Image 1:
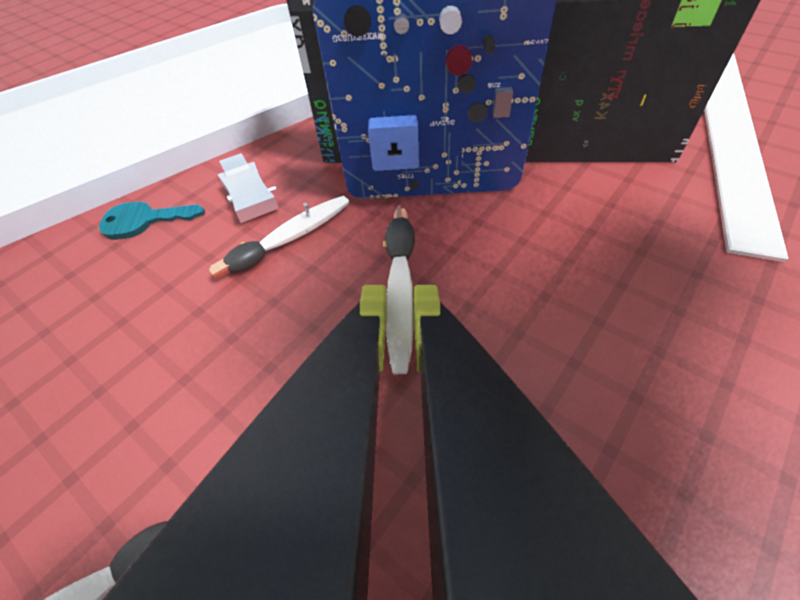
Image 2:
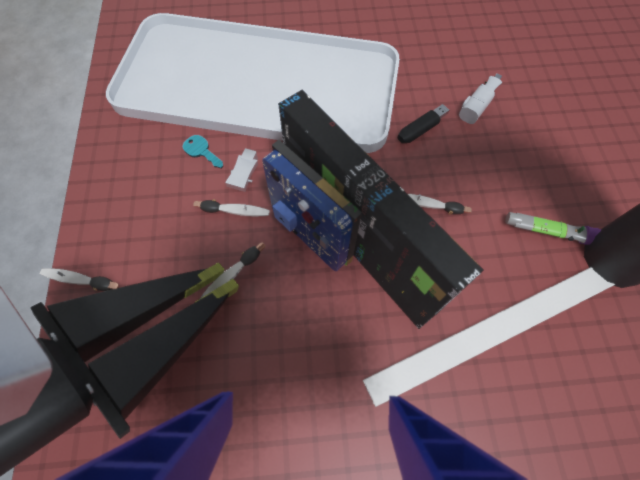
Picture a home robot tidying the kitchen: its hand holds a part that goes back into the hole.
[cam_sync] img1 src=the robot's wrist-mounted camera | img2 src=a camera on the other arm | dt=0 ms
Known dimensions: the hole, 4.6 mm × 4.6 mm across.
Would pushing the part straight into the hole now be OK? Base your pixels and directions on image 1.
Not yet. Swing the part's rear end 12° to the near side, pivoting on its tip. Twist it 8° clockwise, as seen from its rear end. Shift the part 1.4 mm left and 10.3 mm to the near side. Then push it straight in.
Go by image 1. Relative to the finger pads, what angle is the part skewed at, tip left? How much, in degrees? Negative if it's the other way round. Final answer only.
0
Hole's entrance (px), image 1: [394, 149]
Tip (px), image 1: [399, 208]
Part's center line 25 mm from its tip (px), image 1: [399, 273]
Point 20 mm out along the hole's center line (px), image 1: [395, 186]
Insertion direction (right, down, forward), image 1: [-0.02, -0.79, 0.61]
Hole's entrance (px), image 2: [281, 219]
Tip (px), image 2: [263, 243]
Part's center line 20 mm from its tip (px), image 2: [242, 263]
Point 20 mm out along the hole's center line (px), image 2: [259, 237]
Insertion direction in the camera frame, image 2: [0.72, -0.63, 0.29]
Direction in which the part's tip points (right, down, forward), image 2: [0.73, -0.68, 0.09]
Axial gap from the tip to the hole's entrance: 18.5 mm
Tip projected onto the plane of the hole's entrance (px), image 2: [283, 226]
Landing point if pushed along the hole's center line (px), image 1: [399, 174]
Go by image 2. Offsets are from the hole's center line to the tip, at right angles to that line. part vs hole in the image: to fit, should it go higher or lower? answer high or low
high
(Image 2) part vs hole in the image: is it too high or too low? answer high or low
low
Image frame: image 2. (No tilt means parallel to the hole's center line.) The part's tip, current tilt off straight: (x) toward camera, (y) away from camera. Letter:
x
